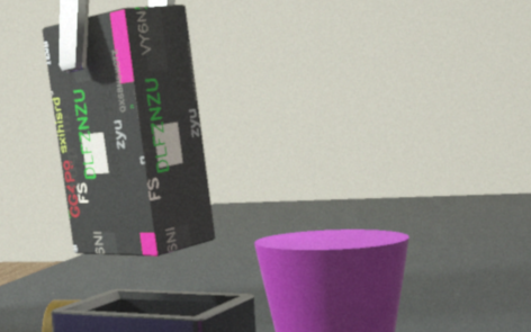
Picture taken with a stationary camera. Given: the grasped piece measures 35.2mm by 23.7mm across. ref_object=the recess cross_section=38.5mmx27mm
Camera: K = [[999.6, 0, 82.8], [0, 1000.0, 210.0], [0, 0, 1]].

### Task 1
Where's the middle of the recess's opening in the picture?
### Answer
(152, 302)
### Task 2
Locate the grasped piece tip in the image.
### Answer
(143, 247)
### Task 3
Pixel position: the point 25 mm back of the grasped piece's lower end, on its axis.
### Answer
(131, 162)
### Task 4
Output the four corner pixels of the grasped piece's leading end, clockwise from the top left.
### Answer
(76, 253), (131, 239), (212, 240), (157, 256)
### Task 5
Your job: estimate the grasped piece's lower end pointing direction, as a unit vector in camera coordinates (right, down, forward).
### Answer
[0.14, 0.98, 0.10]
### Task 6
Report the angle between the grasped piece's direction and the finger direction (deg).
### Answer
16
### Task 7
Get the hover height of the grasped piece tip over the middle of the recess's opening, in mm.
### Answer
16.6
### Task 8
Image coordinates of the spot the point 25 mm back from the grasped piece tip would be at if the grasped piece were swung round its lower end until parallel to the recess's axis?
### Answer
(138, 161)
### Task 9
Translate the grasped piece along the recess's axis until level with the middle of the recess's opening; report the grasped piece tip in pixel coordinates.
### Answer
(147, 303)
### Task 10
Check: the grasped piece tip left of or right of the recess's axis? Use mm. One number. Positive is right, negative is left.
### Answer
-1.7
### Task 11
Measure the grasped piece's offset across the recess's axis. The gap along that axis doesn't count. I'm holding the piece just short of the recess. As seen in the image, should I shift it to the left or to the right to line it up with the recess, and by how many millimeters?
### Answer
To the right, 1.7 mm
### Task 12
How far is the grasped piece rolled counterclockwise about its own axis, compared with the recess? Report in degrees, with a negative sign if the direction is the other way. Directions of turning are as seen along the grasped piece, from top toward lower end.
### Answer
-17
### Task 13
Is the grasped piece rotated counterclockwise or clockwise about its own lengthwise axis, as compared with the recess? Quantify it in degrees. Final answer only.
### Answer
17° clockwise
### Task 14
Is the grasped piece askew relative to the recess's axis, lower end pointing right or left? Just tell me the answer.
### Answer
Right
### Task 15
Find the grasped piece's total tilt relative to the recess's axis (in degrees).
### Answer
4
